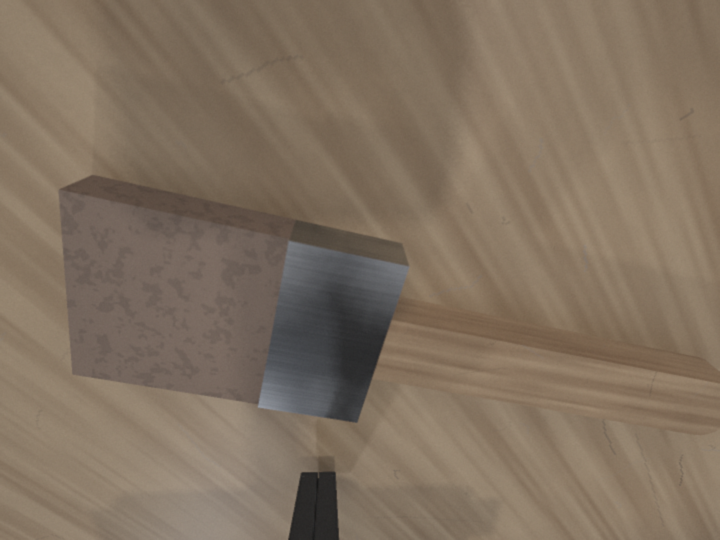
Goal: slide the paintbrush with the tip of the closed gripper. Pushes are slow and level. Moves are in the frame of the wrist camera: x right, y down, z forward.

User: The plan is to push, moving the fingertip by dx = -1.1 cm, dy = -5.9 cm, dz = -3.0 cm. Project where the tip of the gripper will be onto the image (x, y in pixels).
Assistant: (260, 318)

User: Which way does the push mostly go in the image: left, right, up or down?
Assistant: up

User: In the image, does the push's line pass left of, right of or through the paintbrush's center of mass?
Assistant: Left of it

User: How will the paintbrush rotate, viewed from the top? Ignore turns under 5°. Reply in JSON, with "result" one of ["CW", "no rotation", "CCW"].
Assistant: {"result": "CW"}

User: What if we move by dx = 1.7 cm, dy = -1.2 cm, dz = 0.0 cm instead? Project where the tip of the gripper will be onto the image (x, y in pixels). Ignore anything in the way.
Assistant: (374, 457)

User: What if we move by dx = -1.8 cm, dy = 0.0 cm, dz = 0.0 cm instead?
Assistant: (262, 496)
